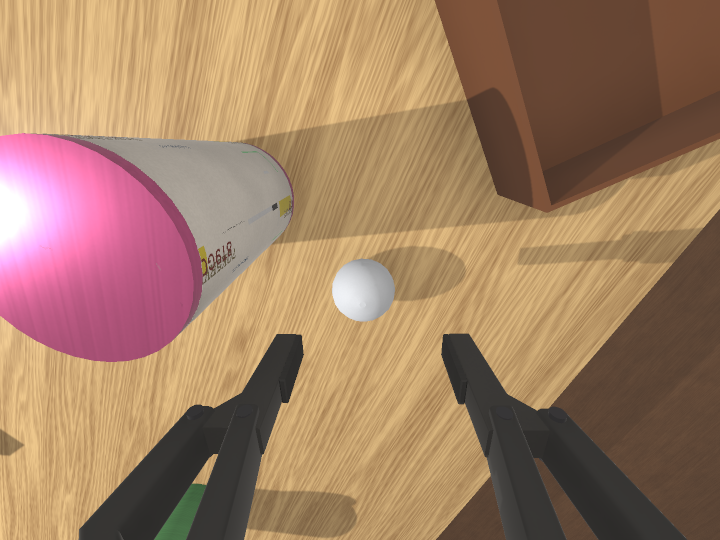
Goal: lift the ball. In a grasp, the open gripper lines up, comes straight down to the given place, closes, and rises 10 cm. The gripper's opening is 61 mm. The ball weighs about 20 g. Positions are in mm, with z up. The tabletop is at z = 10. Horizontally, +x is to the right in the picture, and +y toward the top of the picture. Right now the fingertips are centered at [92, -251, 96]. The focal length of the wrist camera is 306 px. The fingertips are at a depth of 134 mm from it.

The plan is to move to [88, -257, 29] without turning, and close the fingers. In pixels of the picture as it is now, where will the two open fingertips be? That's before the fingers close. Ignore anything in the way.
[317, 290] and [412, 289]

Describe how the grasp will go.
It's held firmly, and lifts cleanly.

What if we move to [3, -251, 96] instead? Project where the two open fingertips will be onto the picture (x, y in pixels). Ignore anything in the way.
[107, 340] and [240, 340]

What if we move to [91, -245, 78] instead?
[306, 313] and [432, 312]

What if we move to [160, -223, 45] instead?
[439, 250] and [551, 249]

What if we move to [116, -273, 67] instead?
[359, 347] and [471, 347]

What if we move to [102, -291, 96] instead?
[327, 413] and [453, 414]

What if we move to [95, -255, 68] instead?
[320, 320] and [435, 319]

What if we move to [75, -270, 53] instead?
[291, 327] and [393, 327]
